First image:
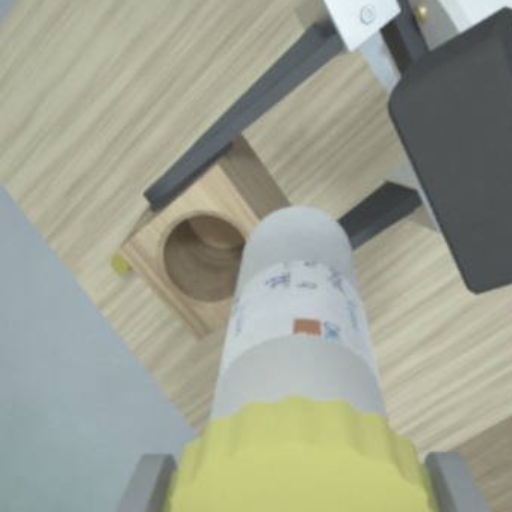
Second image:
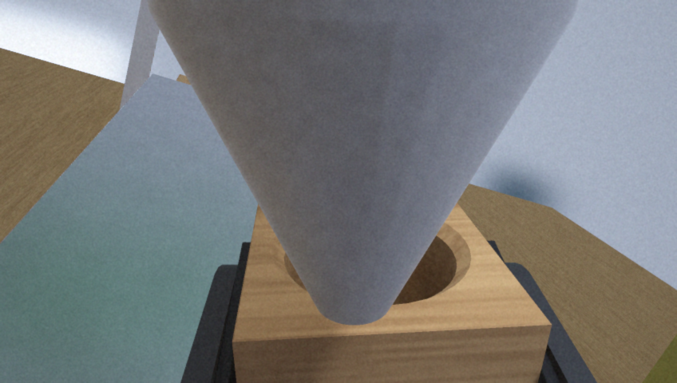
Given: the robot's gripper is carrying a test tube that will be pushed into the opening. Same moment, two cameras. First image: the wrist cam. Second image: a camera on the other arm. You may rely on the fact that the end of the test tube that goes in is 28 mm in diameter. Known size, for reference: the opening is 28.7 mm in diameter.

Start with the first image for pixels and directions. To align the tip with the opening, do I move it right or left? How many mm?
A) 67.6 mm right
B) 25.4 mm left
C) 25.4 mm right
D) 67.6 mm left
B
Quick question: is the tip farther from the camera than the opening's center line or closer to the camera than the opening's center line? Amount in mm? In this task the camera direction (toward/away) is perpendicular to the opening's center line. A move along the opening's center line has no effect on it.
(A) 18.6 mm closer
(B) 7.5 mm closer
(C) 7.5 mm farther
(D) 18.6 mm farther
A
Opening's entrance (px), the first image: [206, 262]
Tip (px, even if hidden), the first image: [296, 232]
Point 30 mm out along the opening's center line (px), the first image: [194, 300]
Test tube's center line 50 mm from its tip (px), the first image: [297, 302]
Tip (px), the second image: [352, 300]
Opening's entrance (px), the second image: [369, 244]
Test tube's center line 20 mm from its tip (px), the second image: [357, 82]
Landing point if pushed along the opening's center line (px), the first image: [296, 220]
